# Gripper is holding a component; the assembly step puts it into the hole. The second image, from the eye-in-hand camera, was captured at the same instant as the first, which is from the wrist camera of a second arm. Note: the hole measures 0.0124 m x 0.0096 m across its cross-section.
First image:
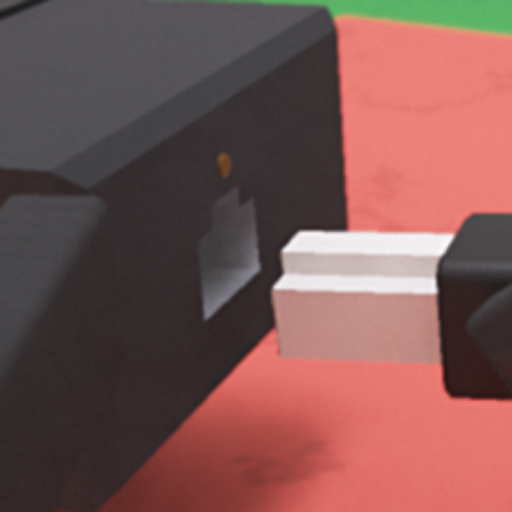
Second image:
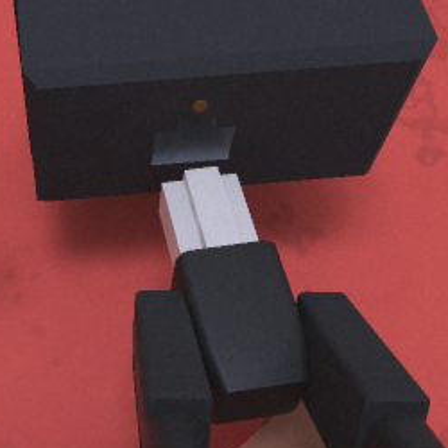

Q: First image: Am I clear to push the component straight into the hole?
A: No. Tilt the component's tail end 3 degrees down in the image and 2 degrees closer to the camera, pivoting on its tip. Shift the component 0.0032 m up in the image and 0.0014 m closer to the camera. Then slide it straight in.
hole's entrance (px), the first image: (229, 257)
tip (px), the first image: (294, 298)
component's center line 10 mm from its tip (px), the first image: (401, 301)
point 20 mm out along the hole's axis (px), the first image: (441, 274)
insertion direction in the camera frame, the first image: [-0.96, -0.09, 0.25]
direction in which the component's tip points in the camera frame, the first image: [-0.98, -0.03, 0.21]
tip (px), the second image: (196, 191)
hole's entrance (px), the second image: (192, 146)
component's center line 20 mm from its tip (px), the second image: (227, 298)
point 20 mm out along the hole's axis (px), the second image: (215, 253)
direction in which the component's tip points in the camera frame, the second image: [-0.16, -0.87, 0.47]
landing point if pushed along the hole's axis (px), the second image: (190, 161)
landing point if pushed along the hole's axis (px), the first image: (233, 293)

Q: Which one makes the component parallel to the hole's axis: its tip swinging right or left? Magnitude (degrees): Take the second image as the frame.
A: 4 degrees right

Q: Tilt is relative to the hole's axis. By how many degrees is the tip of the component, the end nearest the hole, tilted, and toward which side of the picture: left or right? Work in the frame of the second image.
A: 4° to the left
